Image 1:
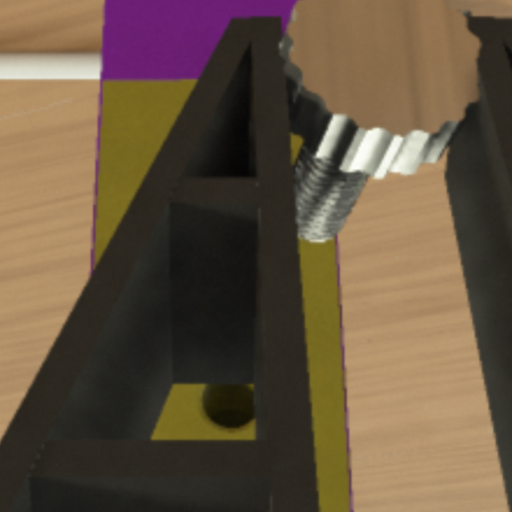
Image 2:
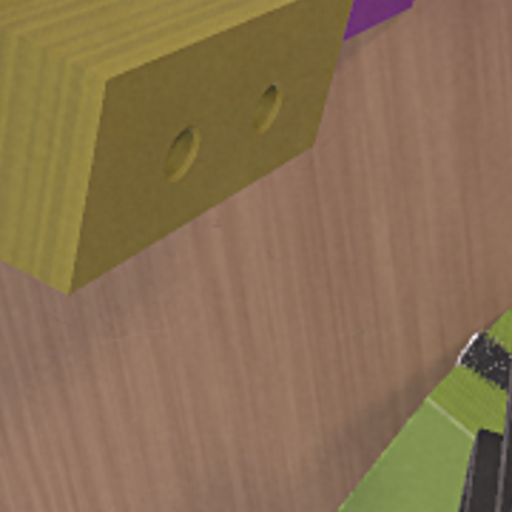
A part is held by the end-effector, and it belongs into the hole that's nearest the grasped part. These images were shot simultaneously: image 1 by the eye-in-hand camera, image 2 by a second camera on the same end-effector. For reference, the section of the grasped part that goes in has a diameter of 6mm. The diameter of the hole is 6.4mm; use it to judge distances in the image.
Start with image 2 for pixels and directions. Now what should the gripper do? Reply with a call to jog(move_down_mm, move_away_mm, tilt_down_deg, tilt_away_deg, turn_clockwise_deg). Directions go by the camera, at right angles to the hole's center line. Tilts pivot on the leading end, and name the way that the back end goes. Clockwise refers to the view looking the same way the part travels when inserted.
jog(-5.0, -3.7, -8, -7, 0)
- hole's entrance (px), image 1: (231, 397)
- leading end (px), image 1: (311, 211)
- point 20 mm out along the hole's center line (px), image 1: (233, 321)
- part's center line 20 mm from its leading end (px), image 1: (375, 74)
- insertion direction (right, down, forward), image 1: [0.00, 0.57, 0.82]
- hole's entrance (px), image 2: (182, 154)
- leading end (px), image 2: (468, 345)
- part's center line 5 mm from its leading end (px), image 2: (502, 368)
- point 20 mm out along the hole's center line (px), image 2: (325, 226)
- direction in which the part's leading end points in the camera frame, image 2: [-0.83, -0.56, -0.02]
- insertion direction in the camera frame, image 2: [-0.89, -0.45, 0.11]
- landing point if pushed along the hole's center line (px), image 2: (175, 196)
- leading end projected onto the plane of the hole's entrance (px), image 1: (289, 391)
